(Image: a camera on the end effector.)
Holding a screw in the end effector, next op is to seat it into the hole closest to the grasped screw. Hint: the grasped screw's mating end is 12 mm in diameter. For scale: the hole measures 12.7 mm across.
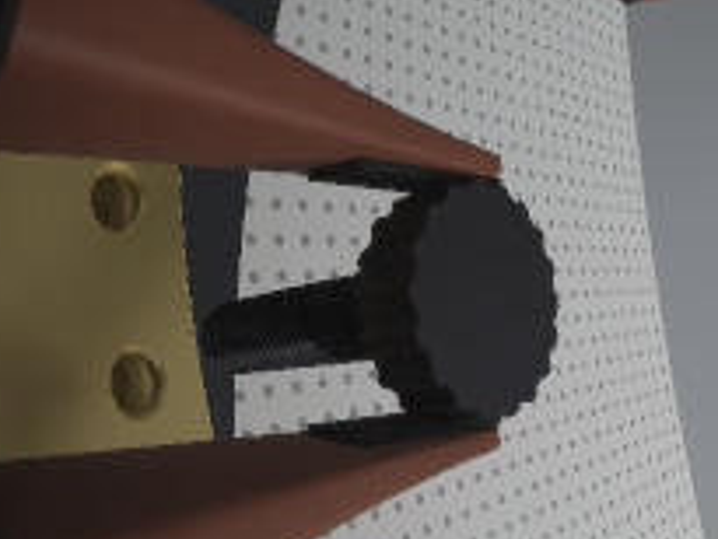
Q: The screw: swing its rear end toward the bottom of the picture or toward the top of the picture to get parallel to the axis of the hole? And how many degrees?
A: 4° up
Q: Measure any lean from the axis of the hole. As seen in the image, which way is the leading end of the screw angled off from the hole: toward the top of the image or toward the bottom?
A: top
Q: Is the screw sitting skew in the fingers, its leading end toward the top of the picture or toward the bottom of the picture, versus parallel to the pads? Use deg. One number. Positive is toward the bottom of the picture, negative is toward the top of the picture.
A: 6
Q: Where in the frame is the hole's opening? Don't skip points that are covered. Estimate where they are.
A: [137, 382]
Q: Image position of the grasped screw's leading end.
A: [227, 339]
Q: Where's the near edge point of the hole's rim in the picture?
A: [112, 390]
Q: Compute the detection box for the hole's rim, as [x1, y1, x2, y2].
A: [111, 350, 162, 414]
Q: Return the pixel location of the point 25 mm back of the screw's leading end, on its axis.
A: [311, 325]
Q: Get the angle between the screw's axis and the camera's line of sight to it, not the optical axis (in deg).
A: 32
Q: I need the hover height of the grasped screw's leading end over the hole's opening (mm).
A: 42
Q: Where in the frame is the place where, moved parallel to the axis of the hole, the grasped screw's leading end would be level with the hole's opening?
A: [132, 369]
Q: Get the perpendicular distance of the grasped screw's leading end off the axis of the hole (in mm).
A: 3
